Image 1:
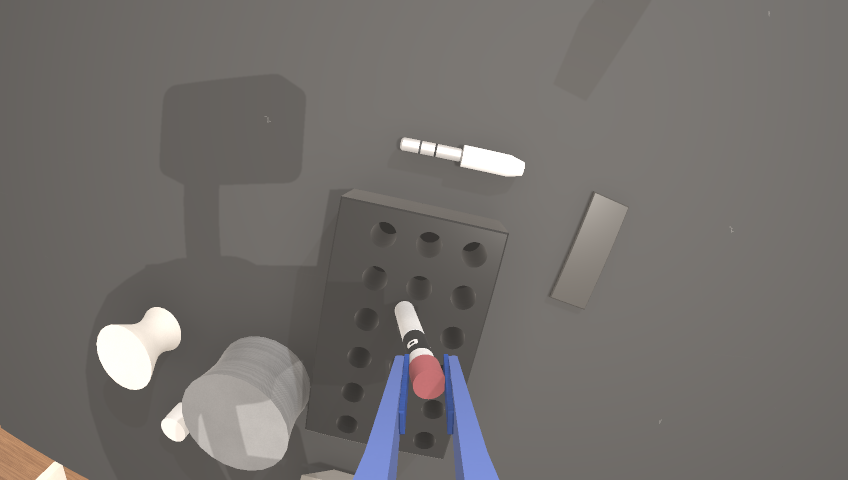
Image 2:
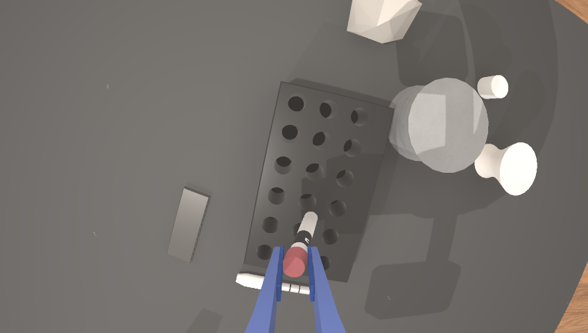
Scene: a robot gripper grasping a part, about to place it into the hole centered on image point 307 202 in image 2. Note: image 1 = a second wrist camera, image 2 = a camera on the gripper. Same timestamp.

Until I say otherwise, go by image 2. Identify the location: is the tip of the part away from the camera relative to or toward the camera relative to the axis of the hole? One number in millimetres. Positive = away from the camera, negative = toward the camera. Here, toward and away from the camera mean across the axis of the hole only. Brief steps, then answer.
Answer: Image 2: leading end at (311, 217), hole at (307, 202)
Image 1: leading end at (404, 309), hole at (409, 329)
Let g be the gap along the axis, d the offset away from image 2's camera, and s the offset to the right in image 2
s ≈ 0.2 mm
In image 2 it looks 10.0 mm out along the axis: 0.27 g + 0.96 d = 10.0
In image 1 it looks -8.3 mm out along the axis: 0.4 g - 0.86 d + 0.32 s = -8.3
Solving: g = 0.9 mm, d = 10.2 mm
Final answer: 10.2
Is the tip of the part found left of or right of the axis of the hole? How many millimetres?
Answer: 0.2 mm right
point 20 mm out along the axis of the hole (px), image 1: (407, 347)
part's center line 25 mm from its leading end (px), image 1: (411, 330)
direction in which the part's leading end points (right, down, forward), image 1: [-0.15, -0.20, 0.97]
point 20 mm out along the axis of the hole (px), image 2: (309, 211)
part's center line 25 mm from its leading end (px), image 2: (306, 231)
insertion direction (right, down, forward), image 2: [-0.01, -0.16, 0.99]
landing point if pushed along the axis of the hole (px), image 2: (310, 217)
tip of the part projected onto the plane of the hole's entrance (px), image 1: (404, 308)
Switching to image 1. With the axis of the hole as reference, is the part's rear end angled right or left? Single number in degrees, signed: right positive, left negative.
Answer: 10
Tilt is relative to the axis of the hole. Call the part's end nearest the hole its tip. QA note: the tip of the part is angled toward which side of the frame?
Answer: Left
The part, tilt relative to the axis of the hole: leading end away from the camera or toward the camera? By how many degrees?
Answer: 3° away
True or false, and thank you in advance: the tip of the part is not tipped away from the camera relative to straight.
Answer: False
